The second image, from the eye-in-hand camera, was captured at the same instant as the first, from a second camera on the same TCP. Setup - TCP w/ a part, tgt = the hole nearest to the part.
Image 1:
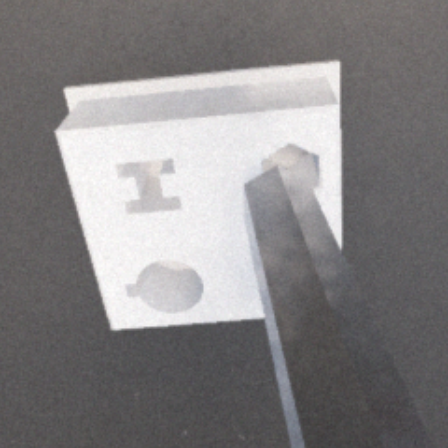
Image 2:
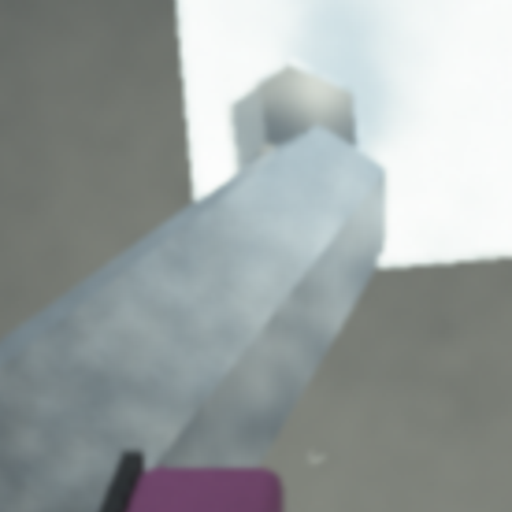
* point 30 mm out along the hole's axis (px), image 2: [266, 168]
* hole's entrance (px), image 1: [291, 174]
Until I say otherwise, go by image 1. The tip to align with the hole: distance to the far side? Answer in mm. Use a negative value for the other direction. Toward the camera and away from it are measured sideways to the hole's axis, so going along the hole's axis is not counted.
6.8
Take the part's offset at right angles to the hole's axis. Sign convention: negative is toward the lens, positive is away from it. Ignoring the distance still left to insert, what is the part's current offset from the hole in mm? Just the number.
-6.8
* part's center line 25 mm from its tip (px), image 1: [289, 240]
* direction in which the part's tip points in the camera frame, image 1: [-0.10, -0.48, 0.87]
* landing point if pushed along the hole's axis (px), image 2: [337, 167]
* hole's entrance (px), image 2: [294, 134]
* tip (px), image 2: [317, 205]
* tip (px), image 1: [275, 199]
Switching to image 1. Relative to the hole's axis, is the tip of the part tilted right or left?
left
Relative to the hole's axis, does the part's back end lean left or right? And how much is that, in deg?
right, 6°
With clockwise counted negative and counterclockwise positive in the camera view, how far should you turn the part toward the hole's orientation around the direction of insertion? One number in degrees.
+6°
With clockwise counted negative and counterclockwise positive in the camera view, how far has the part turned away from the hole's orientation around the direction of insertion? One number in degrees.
-6°
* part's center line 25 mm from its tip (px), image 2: [274, 251]
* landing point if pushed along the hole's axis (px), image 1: [271, 161]
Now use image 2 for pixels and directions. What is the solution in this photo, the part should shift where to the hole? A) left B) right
A
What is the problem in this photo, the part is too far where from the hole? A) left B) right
B
